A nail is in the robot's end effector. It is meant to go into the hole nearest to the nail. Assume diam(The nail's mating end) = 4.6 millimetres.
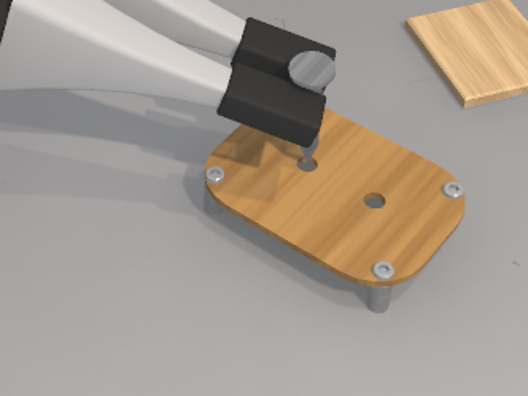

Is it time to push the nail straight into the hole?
No. Swing the nail's back end 6° to the far side, pivoting on its tip. Then guide it straight in.
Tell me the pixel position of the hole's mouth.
(307, 164)
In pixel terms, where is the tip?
(307, 160)
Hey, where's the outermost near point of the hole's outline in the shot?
(306, 171)
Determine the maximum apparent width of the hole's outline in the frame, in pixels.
21 px
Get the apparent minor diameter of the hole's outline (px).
15 px
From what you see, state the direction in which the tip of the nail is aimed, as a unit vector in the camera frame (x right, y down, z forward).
[0.11, 0.66, 0.75]
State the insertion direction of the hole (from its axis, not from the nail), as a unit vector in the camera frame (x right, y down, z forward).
[0.05, 0.73, 0.68]
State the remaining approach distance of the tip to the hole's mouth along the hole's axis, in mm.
1.1 mm
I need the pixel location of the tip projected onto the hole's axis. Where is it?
(307, 160)
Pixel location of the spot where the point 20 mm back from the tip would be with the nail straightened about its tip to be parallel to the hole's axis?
(314, 99)
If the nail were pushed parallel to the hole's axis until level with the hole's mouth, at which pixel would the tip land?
(307, 164)
